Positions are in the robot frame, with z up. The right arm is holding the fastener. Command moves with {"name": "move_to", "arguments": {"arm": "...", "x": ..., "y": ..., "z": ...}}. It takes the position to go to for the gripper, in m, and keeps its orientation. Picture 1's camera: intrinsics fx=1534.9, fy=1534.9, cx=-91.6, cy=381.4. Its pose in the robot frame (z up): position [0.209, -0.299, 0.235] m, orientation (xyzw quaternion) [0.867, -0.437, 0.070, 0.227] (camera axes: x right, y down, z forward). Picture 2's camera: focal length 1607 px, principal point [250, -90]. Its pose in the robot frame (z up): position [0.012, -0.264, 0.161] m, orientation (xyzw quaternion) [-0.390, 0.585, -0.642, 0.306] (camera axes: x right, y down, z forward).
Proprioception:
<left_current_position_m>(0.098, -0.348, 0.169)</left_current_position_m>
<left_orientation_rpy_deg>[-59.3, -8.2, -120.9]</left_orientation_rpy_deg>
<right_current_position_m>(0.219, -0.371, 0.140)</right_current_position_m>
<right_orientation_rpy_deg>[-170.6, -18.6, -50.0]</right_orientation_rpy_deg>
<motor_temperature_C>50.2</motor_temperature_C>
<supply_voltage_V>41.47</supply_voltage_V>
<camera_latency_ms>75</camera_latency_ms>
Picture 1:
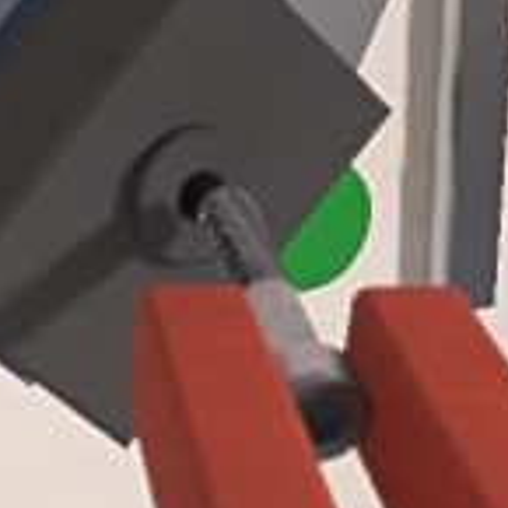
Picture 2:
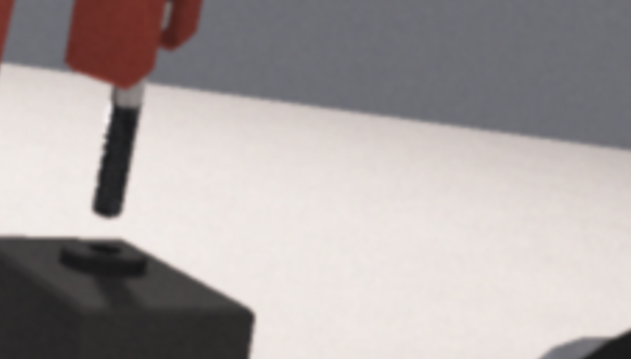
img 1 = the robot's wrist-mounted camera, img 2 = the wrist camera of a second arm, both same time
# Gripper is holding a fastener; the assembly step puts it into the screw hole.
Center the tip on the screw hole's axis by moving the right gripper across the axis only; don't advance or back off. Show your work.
Now at (0.219, -0.371, 0.140)
Move by (0.000, -0.001, 0.000)
x: 0.219 + 0.000 = 0.219
y: -0.371 - 0.001 = -0.372
z: 0.140 + 0.000 = 0.140
So: {"name": "move_to", "arguments": {"arm": "right", "x": 0.219, "y": -0.372, "z": 0.140}}
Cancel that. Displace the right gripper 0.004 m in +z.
{"name": "move_to", "arguments": {"arm": "right", "x": 0.219, "y": -0.371, "z": 0.144}}
